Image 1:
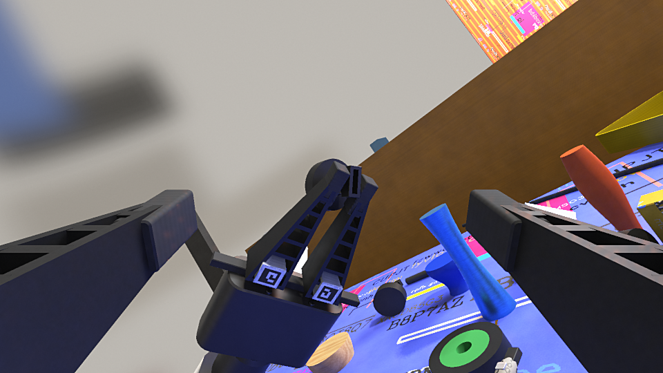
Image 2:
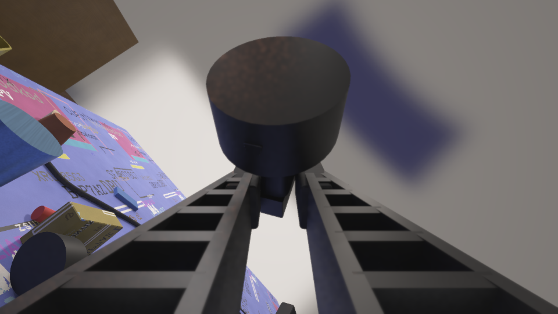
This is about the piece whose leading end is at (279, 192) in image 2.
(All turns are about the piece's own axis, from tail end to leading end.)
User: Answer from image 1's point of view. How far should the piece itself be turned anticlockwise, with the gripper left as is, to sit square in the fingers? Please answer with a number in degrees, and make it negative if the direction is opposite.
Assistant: -16.5

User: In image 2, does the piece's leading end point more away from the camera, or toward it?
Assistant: Away

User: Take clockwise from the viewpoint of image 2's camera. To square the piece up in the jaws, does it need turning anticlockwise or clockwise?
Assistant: Anticlockwise

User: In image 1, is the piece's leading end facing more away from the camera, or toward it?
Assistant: Toward
